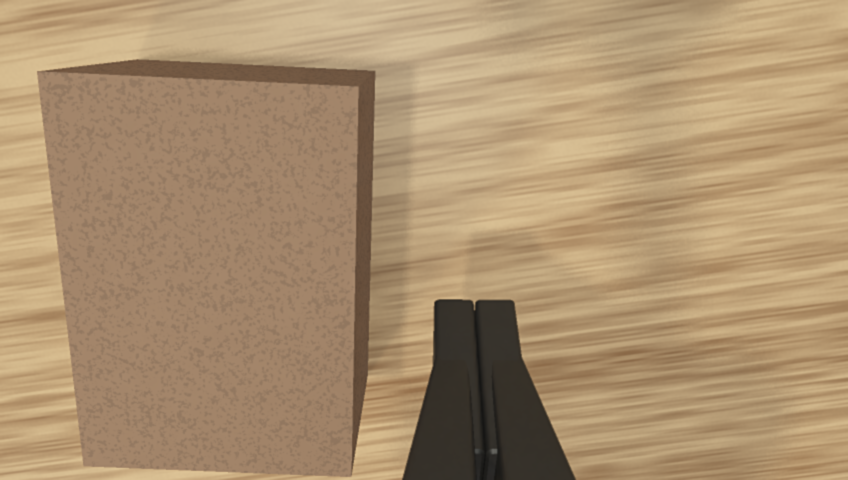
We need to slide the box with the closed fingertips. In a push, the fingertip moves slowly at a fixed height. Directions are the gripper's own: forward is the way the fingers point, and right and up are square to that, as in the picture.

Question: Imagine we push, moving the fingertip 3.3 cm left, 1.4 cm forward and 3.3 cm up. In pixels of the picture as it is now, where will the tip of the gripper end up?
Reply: (299, 157)

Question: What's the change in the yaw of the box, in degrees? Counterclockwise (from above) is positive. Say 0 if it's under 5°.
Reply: 24

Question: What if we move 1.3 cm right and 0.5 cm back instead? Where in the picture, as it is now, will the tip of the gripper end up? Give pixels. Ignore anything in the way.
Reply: (541, 348)

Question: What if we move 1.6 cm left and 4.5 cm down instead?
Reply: (398, 455)
